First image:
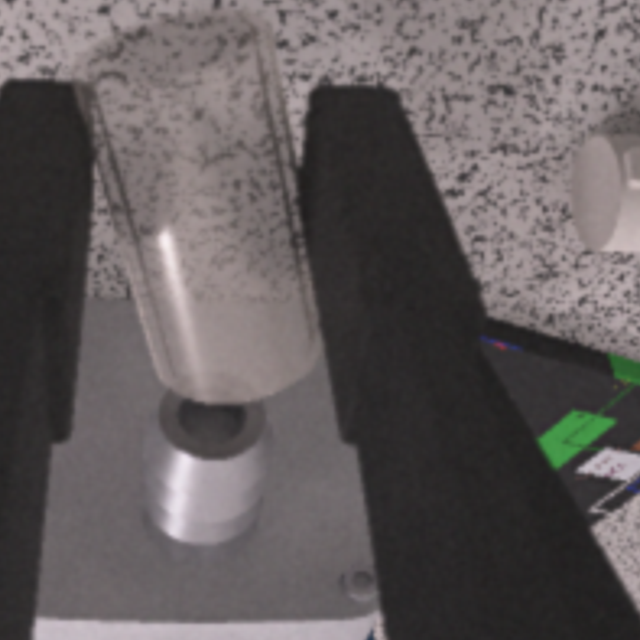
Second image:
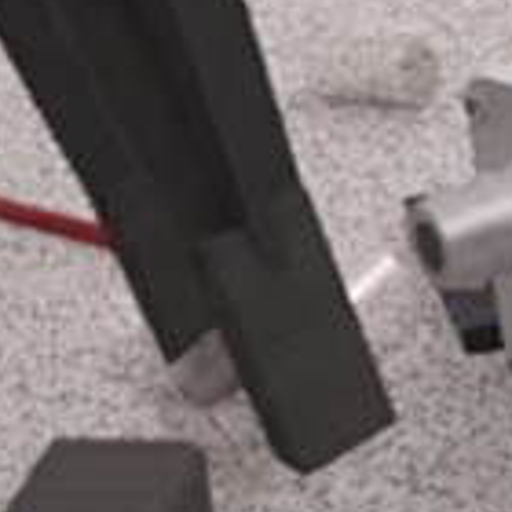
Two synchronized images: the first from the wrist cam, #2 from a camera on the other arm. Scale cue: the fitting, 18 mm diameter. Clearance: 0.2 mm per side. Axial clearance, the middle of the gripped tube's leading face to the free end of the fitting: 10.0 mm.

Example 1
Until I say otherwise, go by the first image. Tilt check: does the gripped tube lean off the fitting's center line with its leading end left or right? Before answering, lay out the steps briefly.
Leading end at (240, 346)
30 mm back along its center line: (190, 131)
If it were straight, that would be at (264, 167)
The difference has a component of 79.0 px left
At about 9.42 px/mm, that's 79.0 / 9.42 = 8.4 mm
Its tail end leans asin(8.4 / 30) = 16° that way, so its leading end points right
Answer: Right
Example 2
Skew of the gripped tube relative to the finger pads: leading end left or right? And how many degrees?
14 deg right
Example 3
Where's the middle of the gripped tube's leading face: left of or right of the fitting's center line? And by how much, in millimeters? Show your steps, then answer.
Leading end at (240, 346), fitting at (212, 414)
Gap along the axis ≈ 10.0 mm
Pushed straight on, it lands at (233, 392)
Its miss has a component of 18.6 px right
Scale that way ≈ 7.61 px/mm
Offset = 18.6 / 7.61 = 2.4 mm
Answer: 2.4 mm right
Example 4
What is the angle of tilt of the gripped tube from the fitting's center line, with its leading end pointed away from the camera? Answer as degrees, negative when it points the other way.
-13
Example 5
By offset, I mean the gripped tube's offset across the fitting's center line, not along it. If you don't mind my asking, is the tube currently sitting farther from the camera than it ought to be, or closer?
farther
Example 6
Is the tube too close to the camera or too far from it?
Too far
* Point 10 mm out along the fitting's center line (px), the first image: (217, 370)
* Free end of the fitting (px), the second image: (428, 247)
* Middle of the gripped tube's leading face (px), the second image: (371, 283)
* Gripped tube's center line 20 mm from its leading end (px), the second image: (290, 357)
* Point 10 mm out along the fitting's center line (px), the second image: (376, 266)
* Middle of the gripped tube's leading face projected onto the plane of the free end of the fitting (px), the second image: (423, 264)
